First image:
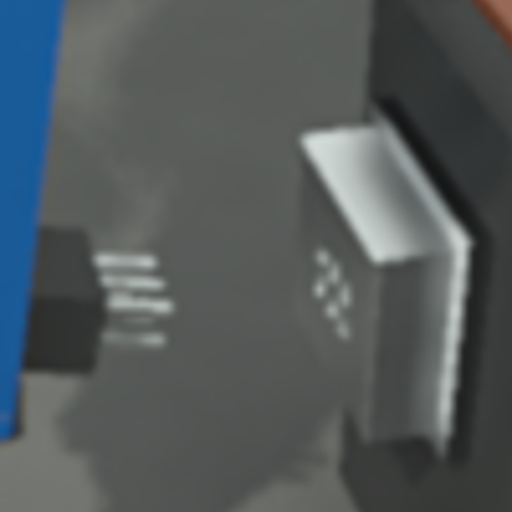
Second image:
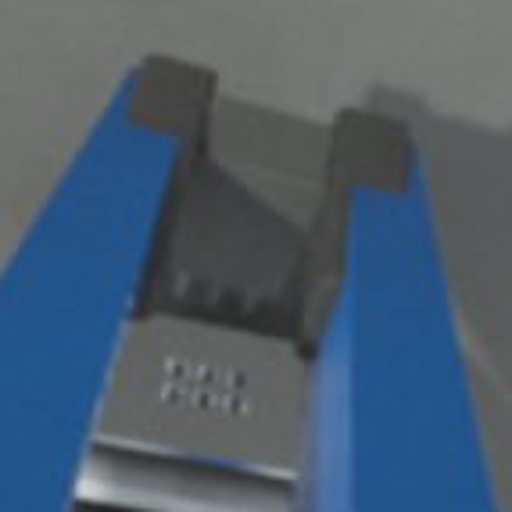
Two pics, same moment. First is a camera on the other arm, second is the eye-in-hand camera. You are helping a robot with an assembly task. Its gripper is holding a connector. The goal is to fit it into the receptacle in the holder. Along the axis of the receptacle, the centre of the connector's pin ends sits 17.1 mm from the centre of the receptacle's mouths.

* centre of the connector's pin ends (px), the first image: (157, 305)
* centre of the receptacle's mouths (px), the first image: (332, 287)
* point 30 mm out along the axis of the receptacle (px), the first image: (10, 328)
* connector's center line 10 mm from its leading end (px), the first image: (48, 299)
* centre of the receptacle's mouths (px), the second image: (207, 386)
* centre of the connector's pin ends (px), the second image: (214, 287)
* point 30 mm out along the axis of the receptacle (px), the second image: (273, 185)
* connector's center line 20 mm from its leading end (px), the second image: (261, 166)
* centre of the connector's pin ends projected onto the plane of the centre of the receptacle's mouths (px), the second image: (180, 397)
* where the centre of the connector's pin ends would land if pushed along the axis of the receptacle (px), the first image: (342, 282)

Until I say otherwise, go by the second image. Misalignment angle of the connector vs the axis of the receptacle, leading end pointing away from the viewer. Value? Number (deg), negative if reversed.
10.9

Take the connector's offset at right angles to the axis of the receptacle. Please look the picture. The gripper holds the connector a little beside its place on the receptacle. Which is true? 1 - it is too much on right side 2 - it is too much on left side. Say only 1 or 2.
2

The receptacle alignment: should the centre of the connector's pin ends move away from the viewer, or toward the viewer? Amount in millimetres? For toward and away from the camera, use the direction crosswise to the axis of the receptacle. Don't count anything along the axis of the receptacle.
away, 2.5 mm

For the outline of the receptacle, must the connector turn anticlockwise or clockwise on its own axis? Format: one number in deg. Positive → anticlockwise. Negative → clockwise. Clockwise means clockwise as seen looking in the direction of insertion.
1.9
